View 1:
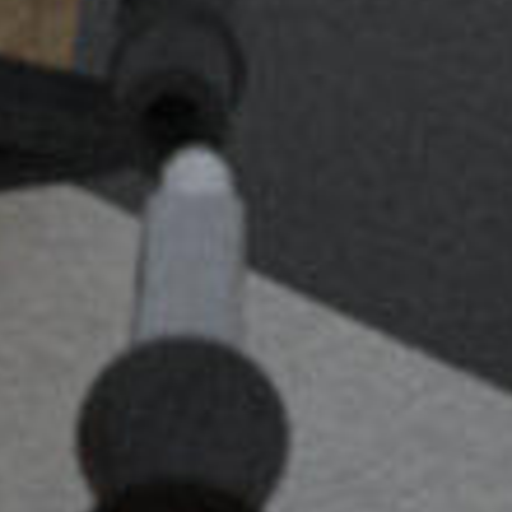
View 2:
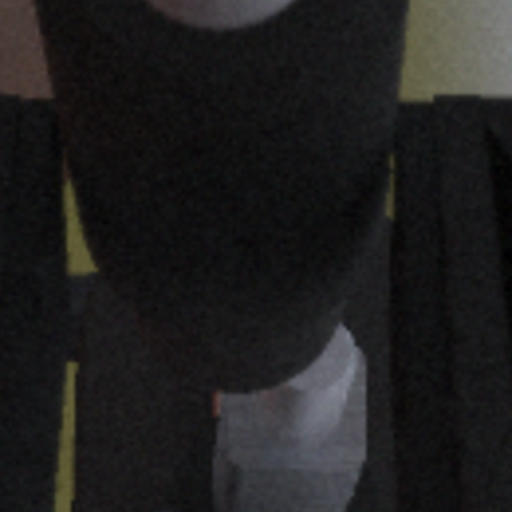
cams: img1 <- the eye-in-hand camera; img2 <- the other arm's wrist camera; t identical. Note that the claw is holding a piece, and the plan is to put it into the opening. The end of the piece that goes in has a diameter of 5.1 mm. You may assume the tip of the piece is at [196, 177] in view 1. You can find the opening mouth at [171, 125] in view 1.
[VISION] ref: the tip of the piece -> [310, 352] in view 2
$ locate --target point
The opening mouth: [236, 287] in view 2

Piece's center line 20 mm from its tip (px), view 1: [190, 301]
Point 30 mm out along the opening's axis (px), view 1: [157, 267]
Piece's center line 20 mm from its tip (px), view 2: [288, 438]
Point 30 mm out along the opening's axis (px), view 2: [243, 437]
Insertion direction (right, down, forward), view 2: [-0.01, -0.40, -0.92]
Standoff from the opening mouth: 21.8 mm
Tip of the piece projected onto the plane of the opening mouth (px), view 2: [315, 231]
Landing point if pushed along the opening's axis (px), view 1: [202, 83]
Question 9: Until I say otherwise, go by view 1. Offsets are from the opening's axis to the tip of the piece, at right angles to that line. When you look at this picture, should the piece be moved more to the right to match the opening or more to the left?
left
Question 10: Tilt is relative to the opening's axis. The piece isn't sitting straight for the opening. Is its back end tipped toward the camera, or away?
Away
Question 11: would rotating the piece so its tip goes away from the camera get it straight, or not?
yes
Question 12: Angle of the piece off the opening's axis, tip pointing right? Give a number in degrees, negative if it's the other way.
-0.3
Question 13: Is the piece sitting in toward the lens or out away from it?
in
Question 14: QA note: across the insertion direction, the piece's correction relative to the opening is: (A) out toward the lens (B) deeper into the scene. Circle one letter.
B
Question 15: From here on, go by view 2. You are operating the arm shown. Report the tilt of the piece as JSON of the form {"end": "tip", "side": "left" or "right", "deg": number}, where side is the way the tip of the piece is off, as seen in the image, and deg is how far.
{"end": "tip", "side": "right", "deg": 3.2}
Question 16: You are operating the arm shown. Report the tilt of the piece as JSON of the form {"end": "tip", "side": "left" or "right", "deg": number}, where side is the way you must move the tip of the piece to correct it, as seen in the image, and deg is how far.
{"end": "tip", "side": "left", "deg": 3.2}
